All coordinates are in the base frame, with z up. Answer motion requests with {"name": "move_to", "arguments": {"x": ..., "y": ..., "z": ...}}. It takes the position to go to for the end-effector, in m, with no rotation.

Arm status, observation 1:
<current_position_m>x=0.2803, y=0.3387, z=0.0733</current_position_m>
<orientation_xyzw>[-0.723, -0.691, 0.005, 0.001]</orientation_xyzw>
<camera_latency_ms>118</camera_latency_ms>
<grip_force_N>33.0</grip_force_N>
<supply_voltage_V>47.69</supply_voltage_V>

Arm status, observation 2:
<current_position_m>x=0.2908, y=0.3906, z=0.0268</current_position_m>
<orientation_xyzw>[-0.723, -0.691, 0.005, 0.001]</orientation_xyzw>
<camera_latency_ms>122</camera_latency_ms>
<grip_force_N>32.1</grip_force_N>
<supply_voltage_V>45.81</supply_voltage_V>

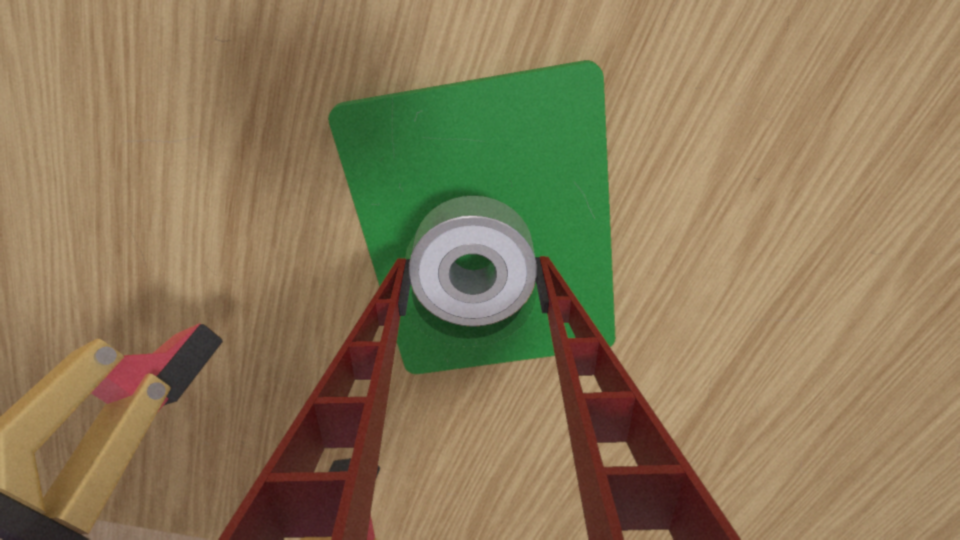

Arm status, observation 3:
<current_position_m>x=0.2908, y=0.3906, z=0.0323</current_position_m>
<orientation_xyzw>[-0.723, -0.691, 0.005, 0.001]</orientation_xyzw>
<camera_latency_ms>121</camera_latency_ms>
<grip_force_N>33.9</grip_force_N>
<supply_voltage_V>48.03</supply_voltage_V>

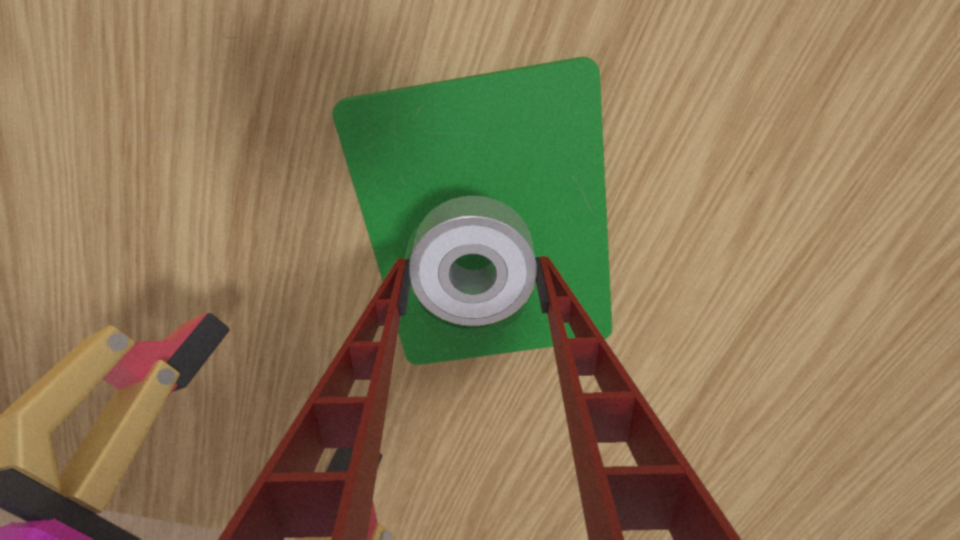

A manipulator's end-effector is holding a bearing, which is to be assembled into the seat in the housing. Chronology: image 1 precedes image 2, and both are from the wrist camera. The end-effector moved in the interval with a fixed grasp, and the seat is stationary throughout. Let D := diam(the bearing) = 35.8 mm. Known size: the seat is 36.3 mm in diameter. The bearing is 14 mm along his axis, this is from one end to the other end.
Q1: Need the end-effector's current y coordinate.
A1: 0.3906

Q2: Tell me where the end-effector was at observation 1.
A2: x=0.2803, y=0.3387, z=0.0733

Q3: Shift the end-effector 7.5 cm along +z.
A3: {"name": "move_to", "arguments": {"x": 0.2908, "y": 0.3906, "z": 0.1073}}
